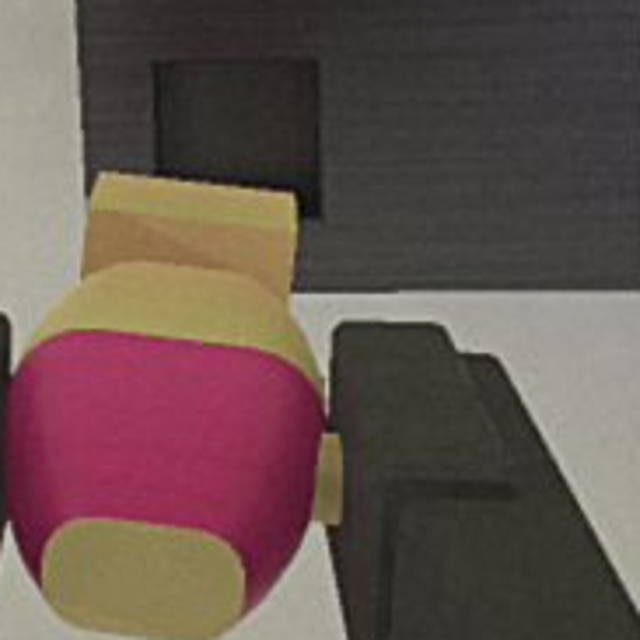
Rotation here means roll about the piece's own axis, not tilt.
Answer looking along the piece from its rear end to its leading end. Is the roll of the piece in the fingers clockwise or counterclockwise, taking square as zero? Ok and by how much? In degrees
Clockwise, 4°
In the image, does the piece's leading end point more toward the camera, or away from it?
Away
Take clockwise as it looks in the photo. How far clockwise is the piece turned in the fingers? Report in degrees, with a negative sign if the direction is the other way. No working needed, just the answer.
+4
